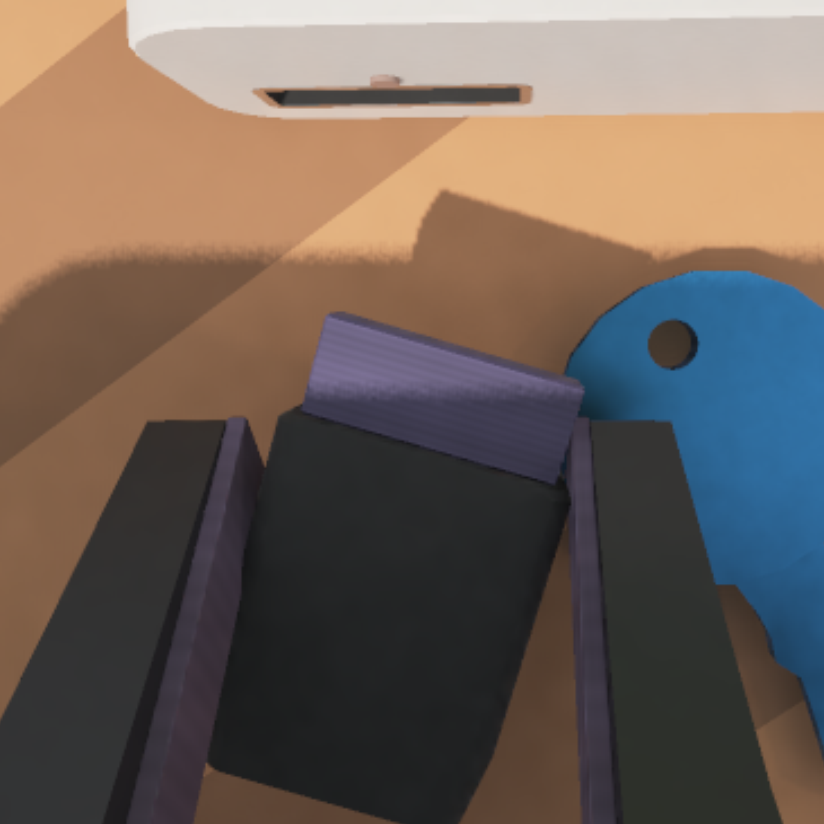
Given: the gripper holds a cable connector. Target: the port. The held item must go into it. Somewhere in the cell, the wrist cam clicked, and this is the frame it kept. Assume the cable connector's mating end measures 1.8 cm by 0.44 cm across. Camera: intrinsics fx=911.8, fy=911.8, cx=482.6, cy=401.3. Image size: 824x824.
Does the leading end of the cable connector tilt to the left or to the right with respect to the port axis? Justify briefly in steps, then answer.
Leading end at [458, 347]
30 mm back along its center line: [346, 740]
If it were straight, that would be at [460, 764]
The difference has a component of 114.7 px to the left
At about 13.83 px/mm, that's 114.7 / 13.83 = 8.3 mm
Its tail end leans asin(8.3 / 30) = 16° that way, so its leading end points to the right
=> right
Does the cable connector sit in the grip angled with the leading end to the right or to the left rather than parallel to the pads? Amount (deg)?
right, 16°
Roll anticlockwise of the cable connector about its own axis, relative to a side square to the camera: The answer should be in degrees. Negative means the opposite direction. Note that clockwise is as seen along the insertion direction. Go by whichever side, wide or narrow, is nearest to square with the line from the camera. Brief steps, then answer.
Across its leading end, its midline runs from [332, 311] to [583, 383]
Square to the camera, that would run from [331, 311] to [583, 383]
So it's rolled about 2° anticlockwise
=> 2
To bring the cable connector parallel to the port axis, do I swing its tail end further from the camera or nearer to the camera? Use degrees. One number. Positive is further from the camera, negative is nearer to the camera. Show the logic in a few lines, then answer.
If it were straight, the cable connector would be seen about 92° from end-on
It's seen about 95° from end-on
Its tail end leans 95 - 92 = 3° further from the camera, so its leading end points nearer to the camera
=> -3
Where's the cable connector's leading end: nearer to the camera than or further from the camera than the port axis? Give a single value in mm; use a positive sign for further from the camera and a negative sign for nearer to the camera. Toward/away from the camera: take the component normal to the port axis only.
-6.6
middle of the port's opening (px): [395, 96]
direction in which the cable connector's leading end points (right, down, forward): [0.28, -0.95, -0.14]
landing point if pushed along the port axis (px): [456, 73]
